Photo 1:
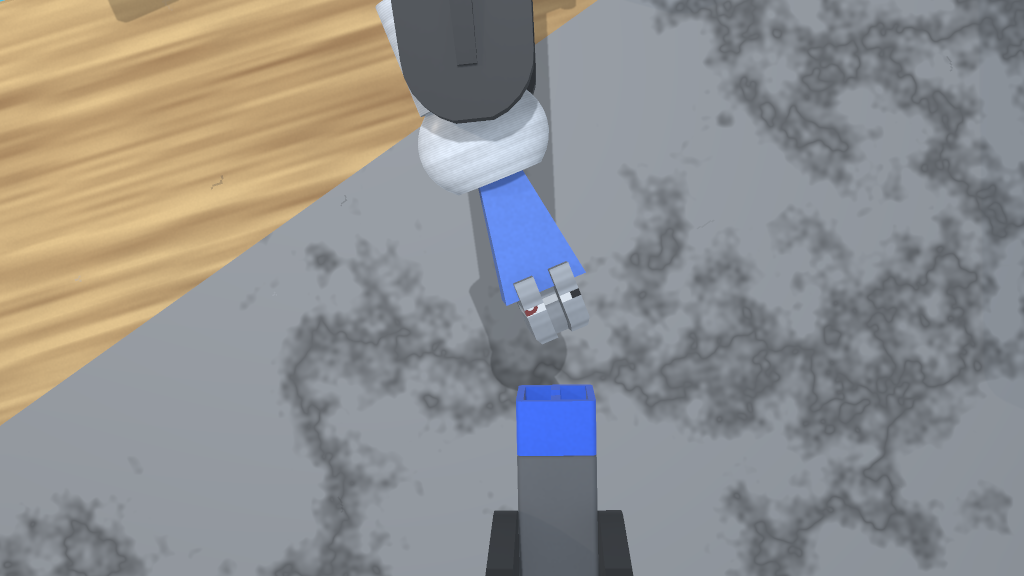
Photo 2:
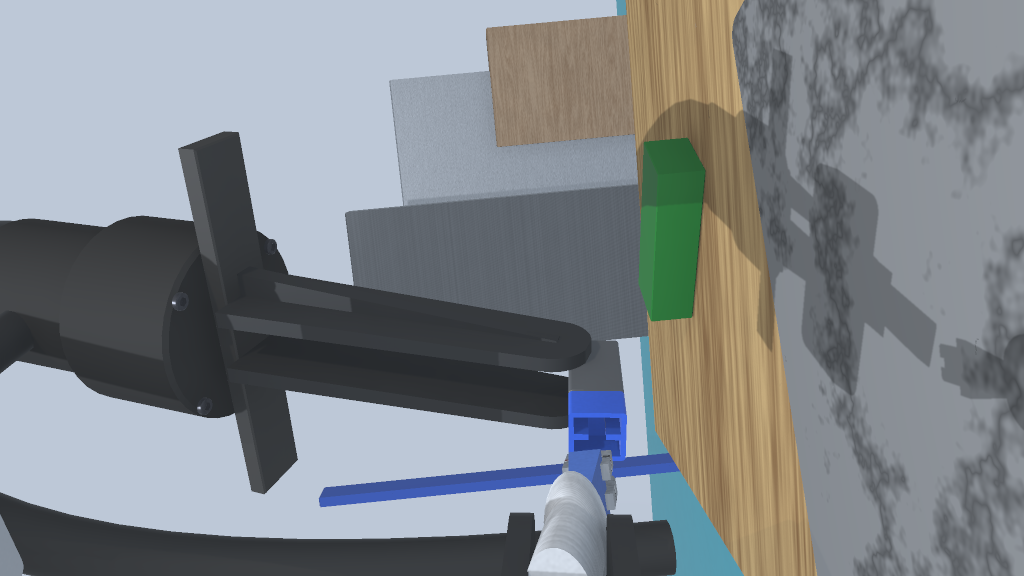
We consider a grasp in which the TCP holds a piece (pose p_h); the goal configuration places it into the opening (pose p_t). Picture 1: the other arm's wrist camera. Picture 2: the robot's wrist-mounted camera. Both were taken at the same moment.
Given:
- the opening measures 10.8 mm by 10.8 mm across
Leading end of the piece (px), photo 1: (560, 330)
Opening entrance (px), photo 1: (555, 392)
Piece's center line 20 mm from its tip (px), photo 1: (516, 221)
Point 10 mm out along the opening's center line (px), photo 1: (554, 335)
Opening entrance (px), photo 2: (597, 437)
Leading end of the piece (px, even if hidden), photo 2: (592, 471)
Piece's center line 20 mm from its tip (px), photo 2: (584, 504)
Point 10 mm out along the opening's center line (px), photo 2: (598, 464)
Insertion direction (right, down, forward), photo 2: [0.07, -0.42, 0.91]
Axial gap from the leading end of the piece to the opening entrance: 11.1 mm
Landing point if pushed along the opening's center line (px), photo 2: (591, 440)
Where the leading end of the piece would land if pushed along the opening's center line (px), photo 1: (561, 394)
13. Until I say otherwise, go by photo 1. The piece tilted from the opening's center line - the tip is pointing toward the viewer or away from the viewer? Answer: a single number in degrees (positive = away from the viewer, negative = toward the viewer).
6.7
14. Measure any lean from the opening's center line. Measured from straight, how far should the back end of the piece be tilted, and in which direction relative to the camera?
6.7°, away from the camera
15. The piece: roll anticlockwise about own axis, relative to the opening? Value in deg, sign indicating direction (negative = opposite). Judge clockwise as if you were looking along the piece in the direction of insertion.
9.6
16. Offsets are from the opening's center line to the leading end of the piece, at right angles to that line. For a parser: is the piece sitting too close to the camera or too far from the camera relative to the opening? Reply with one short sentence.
It is too close to the camera.
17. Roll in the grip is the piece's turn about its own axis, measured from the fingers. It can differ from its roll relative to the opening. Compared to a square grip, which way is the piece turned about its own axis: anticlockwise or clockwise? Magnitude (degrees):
Anticlockwise, 8.5°
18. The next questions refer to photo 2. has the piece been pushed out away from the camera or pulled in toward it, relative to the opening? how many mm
pushed out away from the camera, 1.0 mm
